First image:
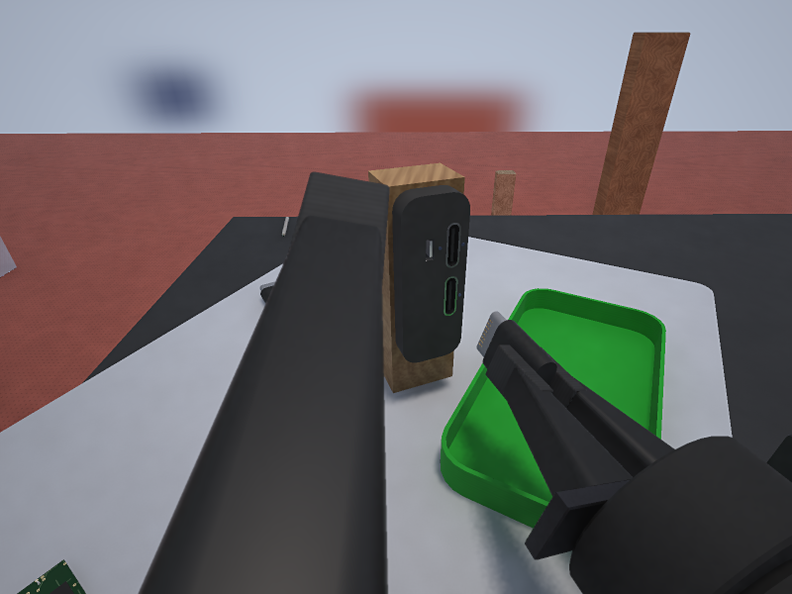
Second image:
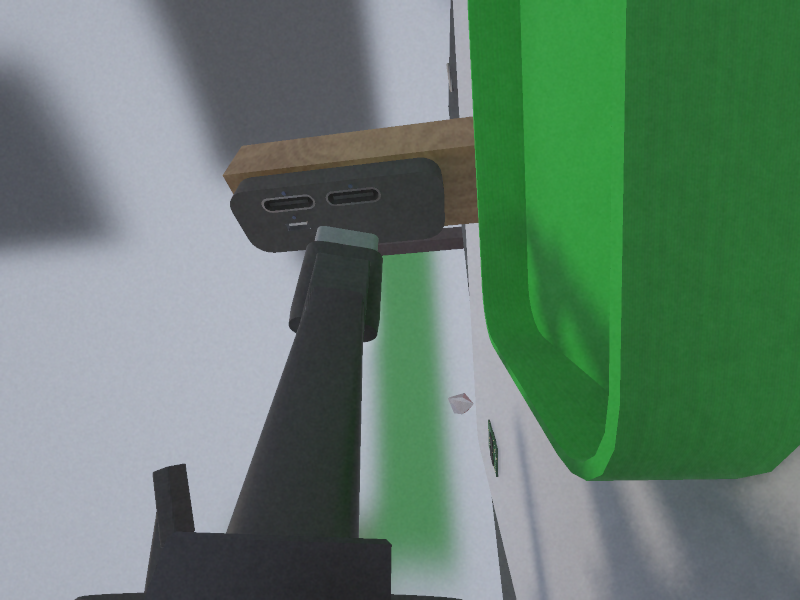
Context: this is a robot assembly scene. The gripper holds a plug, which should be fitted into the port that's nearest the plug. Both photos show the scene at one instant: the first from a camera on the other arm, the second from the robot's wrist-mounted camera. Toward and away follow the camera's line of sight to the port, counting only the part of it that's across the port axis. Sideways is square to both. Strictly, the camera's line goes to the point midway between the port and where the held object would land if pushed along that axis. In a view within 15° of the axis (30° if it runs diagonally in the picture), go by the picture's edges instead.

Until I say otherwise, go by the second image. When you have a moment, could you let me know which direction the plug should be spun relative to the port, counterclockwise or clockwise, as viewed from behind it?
Counterclockwise

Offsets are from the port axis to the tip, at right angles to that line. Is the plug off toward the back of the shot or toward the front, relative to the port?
Toward the front
